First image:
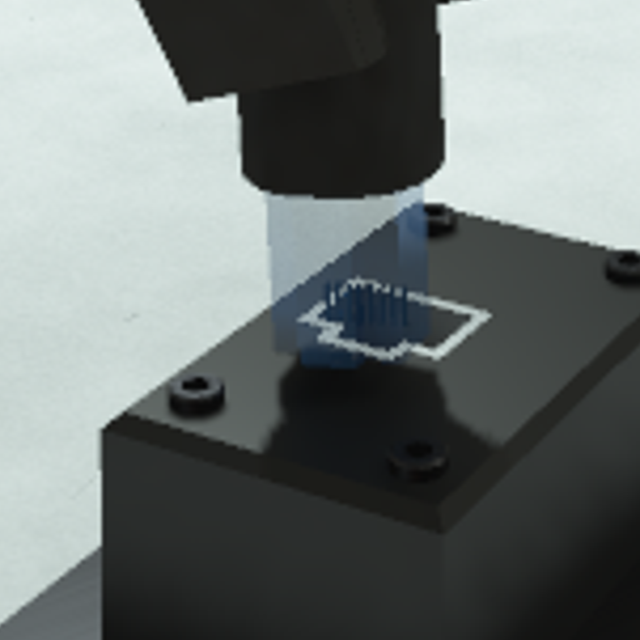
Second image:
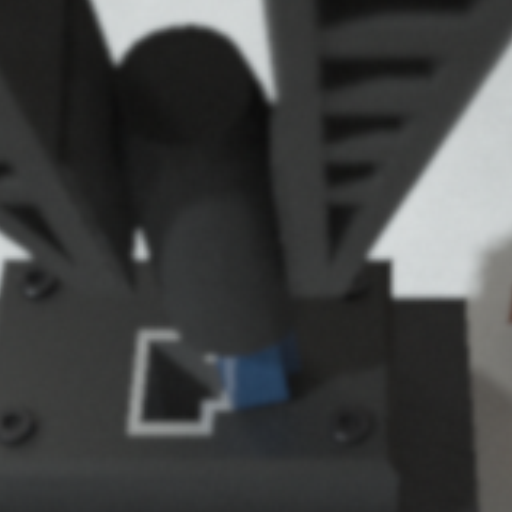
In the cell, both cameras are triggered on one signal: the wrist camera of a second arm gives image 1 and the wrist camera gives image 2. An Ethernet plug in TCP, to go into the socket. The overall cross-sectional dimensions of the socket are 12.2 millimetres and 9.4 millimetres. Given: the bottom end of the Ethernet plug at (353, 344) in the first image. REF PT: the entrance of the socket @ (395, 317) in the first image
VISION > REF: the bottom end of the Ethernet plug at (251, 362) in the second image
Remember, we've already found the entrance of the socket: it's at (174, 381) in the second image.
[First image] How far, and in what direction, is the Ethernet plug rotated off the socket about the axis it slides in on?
11 degrees counterclockwise

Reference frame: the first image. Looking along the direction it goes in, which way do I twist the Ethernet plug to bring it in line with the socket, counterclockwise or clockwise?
Twist it 11° clockwise.

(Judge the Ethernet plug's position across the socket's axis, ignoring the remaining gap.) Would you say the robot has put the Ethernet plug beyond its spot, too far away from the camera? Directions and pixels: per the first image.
No

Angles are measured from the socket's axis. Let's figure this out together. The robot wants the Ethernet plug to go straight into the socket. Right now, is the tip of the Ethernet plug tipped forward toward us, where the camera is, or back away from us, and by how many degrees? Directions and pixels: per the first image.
Forward toward us, 6 degrees.

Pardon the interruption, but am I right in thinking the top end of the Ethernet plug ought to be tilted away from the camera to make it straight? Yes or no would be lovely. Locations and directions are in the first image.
No
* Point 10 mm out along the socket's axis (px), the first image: (396, 211)
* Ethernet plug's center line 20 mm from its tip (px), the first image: (341, 113)
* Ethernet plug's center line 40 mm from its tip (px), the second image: (193, 130)
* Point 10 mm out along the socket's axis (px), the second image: (163, 328)
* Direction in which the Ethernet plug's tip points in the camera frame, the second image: [0.05, 0.42, 0.91]
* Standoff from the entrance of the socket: 1.9 mm
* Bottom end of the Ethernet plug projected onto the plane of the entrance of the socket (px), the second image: (253, 372)
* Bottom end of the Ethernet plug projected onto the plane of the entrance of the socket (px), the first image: (353, 365)
